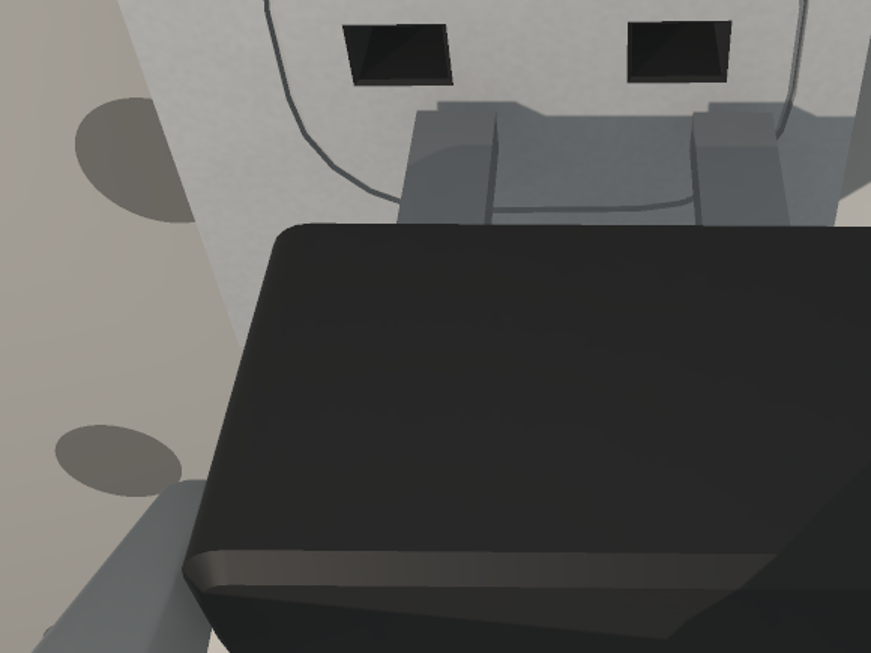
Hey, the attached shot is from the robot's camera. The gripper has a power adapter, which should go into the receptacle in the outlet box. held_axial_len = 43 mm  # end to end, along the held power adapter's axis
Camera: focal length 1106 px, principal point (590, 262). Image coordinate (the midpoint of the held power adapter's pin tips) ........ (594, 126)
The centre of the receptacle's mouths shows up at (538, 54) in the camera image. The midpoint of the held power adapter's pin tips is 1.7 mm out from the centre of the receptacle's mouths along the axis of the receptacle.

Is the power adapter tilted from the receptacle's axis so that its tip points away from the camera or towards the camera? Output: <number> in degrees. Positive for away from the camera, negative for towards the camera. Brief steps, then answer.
If it were straight, the power adapter would be seen about 37° from end-on
It's seen about 40° from end-on
Its tail end leans 40 - 37 = 3° away from the camera, so its tip points towards the camera
=> -3
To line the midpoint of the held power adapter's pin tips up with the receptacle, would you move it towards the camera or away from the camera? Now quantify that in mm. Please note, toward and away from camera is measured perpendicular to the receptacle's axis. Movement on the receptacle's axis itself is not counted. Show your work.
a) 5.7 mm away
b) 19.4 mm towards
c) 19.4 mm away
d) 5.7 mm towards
Tip at (594, 126), receptacle at (538, 54)
Gap along the axis ≈ 1.7 mm
Pushed straight in, it lands at (594, 114)
Its miss has a component of 58.2 px away from the camera
Scale that way ≈ 10.29 px/mm
Offset = 58.2 / 10.29 = 5.7 mm
=> d
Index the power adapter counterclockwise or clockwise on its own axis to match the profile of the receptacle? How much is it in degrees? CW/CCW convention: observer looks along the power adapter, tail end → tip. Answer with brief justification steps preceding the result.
Across its tip, its midline runs from (420, 125) to (768, 127)
Matched to the receptacle, that would run from (420, 127) to (768, 126)
So it's rolled about 1° clockwise
=> Counterclockwise, 1 degree
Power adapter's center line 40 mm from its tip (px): (589, 584)
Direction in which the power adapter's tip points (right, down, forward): [0.01, -0.73, 0.68]
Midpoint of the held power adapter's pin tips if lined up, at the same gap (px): (537, 66)
